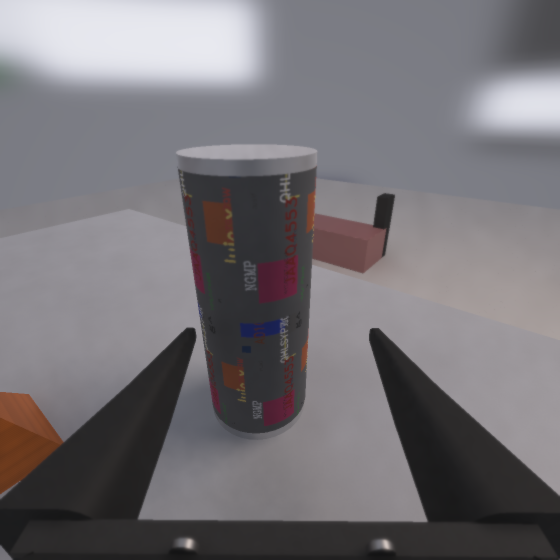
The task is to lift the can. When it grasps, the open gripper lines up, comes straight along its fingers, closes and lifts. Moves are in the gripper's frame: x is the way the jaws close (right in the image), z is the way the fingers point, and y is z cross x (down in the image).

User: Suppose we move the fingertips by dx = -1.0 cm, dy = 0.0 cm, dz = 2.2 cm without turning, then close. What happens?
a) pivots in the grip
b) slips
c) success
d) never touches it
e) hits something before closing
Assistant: c

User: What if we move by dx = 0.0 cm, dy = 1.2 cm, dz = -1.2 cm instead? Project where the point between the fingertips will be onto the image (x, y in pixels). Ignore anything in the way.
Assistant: (282, 375)

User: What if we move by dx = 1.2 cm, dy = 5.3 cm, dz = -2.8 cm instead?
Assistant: (311, 479)
